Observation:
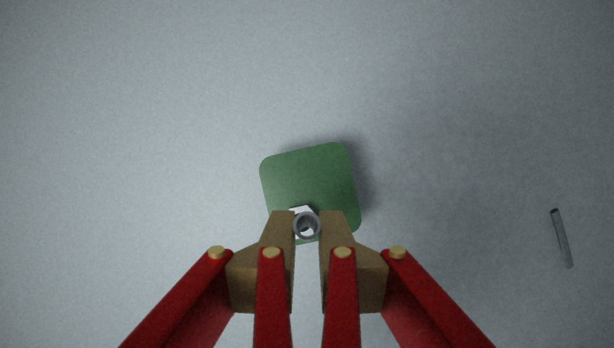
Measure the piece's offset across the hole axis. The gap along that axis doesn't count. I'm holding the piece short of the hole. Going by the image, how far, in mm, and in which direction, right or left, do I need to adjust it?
4 mm, left

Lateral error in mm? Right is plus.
4 mm

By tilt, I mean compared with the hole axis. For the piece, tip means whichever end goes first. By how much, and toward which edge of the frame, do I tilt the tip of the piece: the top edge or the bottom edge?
15.2° toward the top edge

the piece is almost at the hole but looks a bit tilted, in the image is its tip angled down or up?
its tip is angled down.

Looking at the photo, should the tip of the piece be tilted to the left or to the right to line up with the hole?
To the right.
